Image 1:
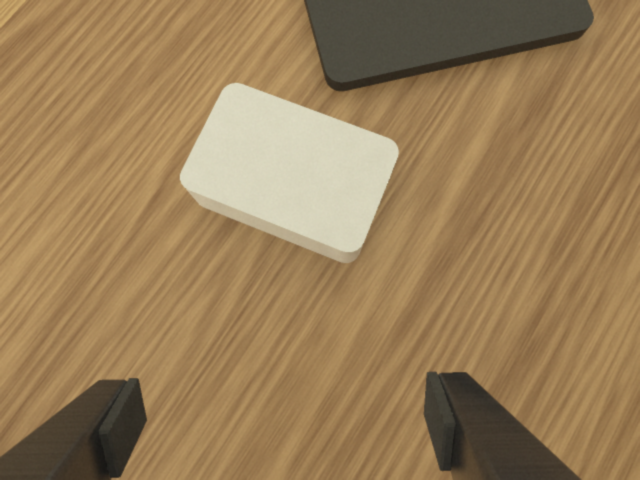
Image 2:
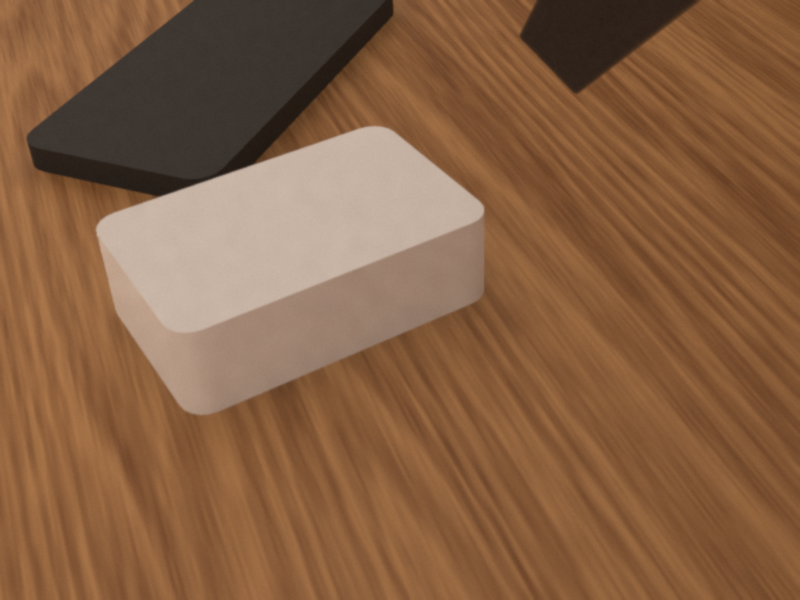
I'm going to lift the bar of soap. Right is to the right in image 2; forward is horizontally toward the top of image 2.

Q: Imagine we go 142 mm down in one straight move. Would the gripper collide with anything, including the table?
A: Yes
